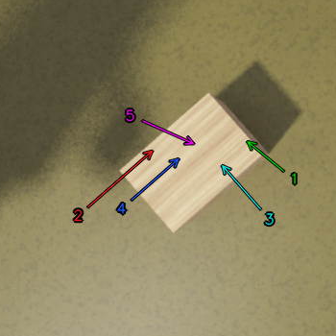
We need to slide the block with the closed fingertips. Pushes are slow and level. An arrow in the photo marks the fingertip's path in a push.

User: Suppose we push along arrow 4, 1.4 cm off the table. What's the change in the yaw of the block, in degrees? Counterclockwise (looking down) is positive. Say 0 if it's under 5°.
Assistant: -18
